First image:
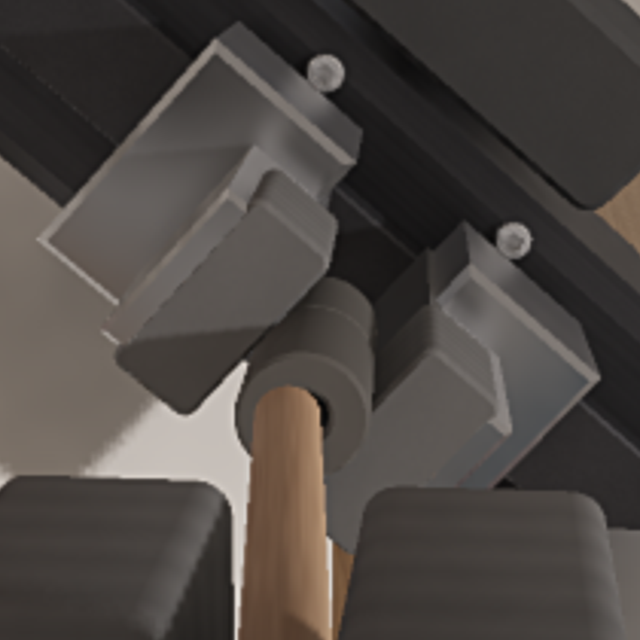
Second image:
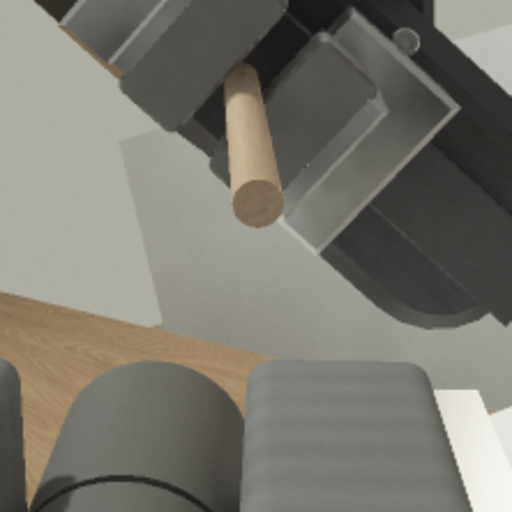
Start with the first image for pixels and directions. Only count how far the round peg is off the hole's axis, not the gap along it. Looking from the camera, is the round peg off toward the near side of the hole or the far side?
Near side
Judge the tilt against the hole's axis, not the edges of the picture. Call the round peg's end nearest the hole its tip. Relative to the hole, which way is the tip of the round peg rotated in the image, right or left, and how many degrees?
Left, 5.1 degrees
